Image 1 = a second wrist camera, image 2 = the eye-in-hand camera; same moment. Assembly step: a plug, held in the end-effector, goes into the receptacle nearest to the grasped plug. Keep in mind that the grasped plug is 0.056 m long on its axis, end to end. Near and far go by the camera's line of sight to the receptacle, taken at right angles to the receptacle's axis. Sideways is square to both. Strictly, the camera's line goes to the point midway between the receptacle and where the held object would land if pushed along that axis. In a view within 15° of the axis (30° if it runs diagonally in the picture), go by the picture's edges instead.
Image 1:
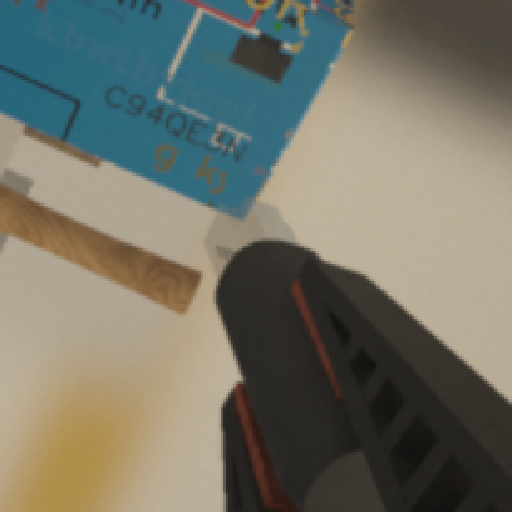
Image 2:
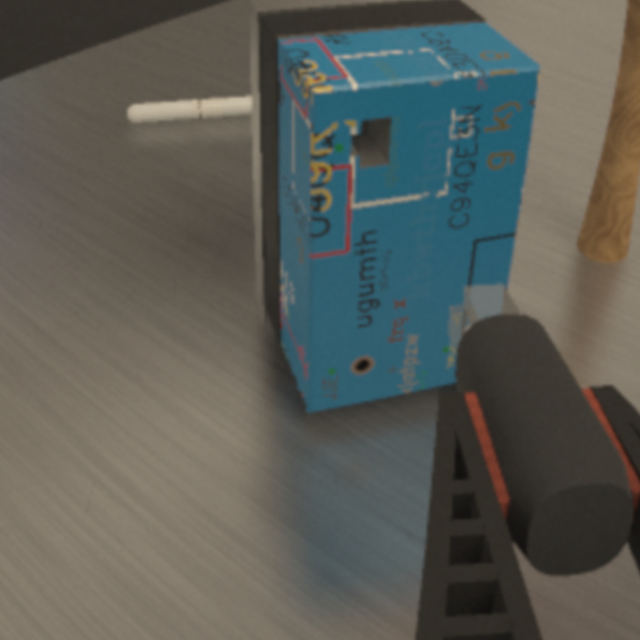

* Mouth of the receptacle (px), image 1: [260, 59]
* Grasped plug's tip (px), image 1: [245, 232]
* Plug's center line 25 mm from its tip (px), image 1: [289, 325]
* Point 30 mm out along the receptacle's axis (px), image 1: [247, 131]
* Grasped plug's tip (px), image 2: [482, 317]
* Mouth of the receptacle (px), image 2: [375, 142]
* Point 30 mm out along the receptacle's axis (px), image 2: [425, 212]
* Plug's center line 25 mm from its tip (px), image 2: [517, 392]
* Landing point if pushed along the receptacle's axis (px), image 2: [358, 138]
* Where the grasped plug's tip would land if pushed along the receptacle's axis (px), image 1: [276, 46]

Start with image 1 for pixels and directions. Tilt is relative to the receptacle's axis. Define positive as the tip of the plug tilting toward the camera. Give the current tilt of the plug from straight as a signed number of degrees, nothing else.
-10

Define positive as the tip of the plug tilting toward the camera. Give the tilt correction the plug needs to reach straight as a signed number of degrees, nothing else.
10

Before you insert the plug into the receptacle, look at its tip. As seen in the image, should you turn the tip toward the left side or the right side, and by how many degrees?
The right side, 18 degrees

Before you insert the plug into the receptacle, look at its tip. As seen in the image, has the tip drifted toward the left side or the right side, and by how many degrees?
The left side, 18 degrees

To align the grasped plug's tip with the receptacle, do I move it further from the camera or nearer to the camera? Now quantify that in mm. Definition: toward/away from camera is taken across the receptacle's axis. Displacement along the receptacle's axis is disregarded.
3.5 mm further

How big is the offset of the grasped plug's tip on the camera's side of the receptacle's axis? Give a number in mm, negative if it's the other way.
+3.5

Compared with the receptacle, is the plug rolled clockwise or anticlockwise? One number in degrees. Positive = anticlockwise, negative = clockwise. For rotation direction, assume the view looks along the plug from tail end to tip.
0

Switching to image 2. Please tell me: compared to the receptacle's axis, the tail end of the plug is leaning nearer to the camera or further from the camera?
Nearer

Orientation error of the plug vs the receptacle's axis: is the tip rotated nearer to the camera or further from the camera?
Further
